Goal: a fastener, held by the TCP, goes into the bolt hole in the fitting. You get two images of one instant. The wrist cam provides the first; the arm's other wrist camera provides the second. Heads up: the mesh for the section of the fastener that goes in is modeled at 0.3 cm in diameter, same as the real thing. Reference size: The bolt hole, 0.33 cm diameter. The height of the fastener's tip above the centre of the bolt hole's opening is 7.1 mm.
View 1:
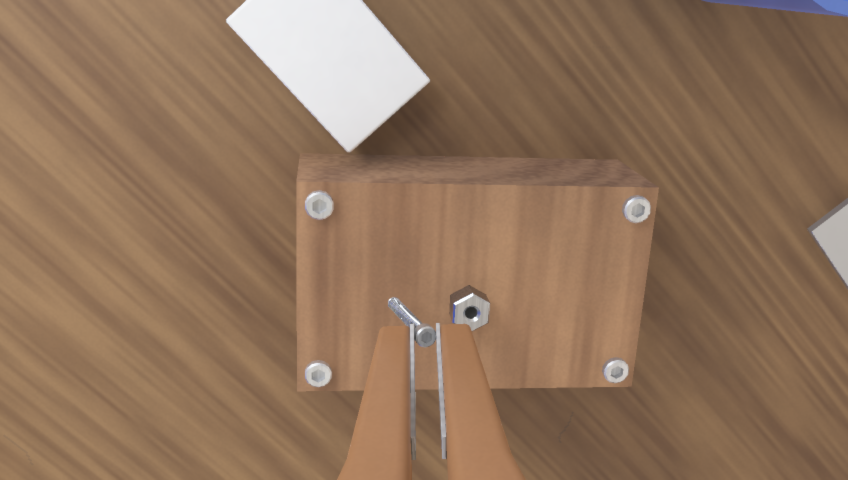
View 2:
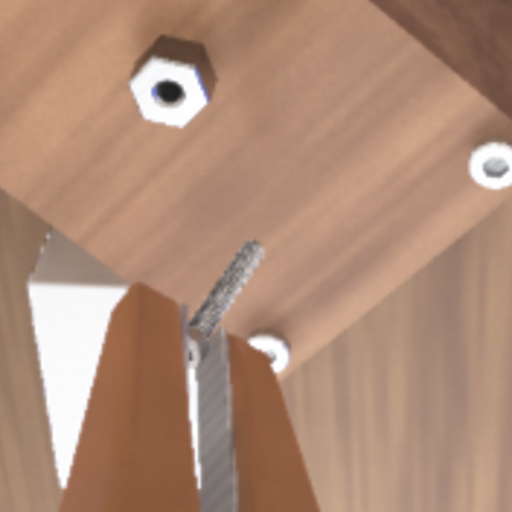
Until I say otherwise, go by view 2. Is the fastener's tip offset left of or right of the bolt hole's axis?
right
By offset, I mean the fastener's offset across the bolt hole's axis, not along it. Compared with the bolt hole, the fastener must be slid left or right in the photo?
Left
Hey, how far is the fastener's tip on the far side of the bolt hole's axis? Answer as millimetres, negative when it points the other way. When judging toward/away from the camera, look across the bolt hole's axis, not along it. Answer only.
14.6
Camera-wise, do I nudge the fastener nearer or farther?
nearer
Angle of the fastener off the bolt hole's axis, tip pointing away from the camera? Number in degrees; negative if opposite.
2
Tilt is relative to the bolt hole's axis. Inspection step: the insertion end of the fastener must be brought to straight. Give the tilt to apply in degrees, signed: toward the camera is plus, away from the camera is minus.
2°
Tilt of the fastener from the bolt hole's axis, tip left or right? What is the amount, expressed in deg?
right, 13 degrees
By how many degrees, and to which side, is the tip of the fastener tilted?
13° to the right
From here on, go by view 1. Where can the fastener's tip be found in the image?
(393, 302)
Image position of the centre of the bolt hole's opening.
(471, 313)
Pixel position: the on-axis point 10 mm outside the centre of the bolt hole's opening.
(478, 330)
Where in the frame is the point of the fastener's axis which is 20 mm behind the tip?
(420, 330)
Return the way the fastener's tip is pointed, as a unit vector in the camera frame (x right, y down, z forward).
[-0.32, -0.23, 0.92]
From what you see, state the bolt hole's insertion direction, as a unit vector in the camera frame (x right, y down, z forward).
[-0.11, -0.32, 0.94]
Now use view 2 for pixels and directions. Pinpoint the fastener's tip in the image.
(253, 249)
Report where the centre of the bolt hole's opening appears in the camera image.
(168, 94)
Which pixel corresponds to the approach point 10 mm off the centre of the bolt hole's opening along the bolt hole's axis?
(154, 136)
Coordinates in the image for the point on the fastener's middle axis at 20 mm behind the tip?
(196, 334)
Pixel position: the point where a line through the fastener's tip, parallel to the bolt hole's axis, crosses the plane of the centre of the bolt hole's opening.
(260, 217)
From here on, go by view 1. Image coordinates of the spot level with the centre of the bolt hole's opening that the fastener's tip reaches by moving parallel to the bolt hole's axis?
(391, 291)
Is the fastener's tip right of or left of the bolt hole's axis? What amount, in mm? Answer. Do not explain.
left, 17.4 mm
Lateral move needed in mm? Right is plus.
17.4 mm
